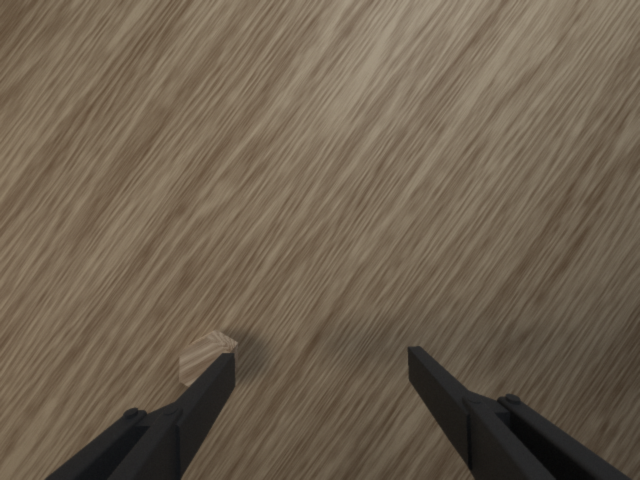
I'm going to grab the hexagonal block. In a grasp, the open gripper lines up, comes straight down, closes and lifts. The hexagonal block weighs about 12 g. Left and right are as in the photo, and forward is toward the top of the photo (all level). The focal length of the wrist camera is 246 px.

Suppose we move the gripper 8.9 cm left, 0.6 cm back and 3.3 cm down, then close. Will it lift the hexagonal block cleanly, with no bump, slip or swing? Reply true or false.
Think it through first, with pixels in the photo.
Open fingertips: (129, 355) and (272, 350)
Their height above the table: 1.1 cm
Way in: clear.
The fingers overlap it by 0.7 cm from their tips.
Width at the pads: 3.5 cm
Once gripped, the pads press on it head-on.
Weight: about 12 g
Center of mass: (210, 360), 0.7 cm horizontally from the middle of where it's gripped
The pads can hold that.
Answer: true

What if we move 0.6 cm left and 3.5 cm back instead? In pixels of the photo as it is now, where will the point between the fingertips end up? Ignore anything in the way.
(312, 424)

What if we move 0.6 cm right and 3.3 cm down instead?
(328, 344)

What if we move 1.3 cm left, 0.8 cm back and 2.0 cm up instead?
(297, 400)
